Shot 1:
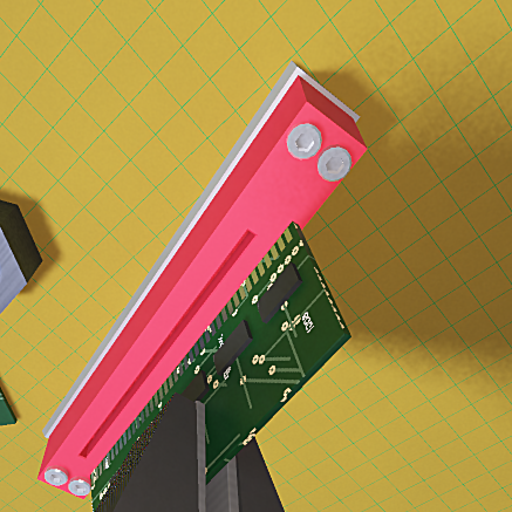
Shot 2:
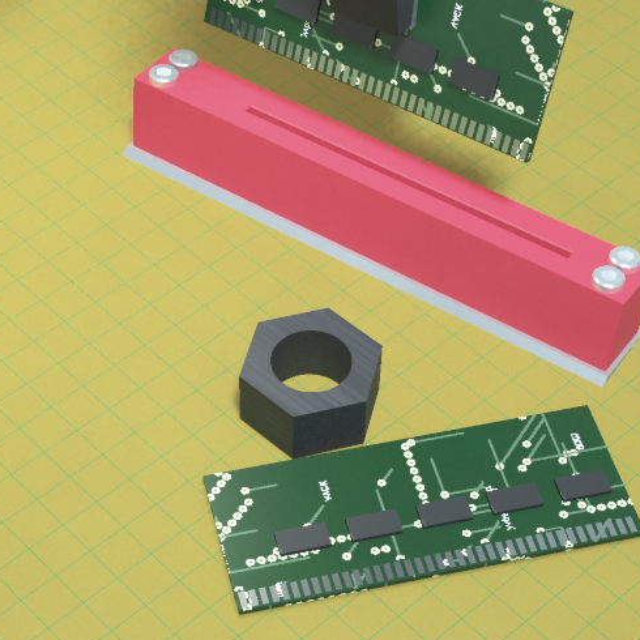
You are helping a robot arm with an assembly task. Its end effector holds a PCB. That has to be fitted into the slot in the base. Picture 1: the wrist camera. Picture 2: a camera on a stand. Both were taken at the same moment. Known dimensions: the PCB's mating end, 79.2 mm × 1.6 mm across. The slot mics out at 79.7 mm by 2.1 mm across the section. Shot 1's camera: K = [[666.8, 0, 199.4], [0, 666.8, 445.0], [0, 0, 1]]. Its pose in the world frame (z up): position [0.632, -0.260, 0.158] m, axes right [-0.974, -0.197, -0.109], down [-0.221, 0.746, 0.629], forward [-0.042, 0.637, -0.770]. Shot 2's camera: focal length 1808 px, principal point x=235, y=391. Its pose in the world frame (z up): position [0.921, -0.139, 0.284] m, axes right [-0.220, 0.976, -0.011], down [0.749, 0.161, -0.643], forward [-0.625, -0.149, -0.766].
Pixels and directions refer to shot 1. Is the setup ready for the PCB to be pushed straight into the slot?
Not yet. Tilt the PCB's back end 11° left and 5° to the near side, pivoting on its leading end. Shift the PCB 5.4 mm left and 11.3 mm to the far side. Then push it straight in.
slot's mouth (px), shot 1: x=155, y=360
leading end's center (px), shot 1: x=178, y=368
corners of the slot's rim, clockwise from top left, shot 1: x=244, y=235, x=252, y=240, x=87, y=456, x=81, y=452
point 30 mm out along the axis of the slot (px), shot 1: x=145, y=442
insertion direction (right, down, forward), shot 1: [0.02, -0.68, 0.74]
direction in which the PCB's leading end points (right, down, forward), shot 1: [-0.16, -0.75, 0.65]
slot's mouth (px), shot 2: x=403, y=178
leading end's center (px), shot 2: x=360, y=89
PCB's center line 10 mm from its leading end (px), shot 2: x=370, y=44
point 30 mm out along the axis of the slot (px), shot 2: x=420, y=60
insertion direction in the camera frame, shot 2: [-0.05, 0.70, 0.71]
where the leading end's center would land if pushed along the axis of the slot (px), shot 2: x=352, y=156
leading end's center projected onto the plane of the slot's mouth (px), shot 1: x=181, y=324

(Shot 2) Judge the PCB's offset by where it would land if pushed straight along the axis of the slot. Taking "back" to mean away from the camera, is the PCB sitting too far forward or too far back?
too far back

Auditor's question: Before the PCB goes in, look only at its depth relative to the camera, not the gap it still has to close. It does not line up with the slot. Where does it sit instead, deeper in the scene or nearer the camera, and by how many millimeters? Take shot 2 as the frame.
Deeper in the scene, 5.5 mm
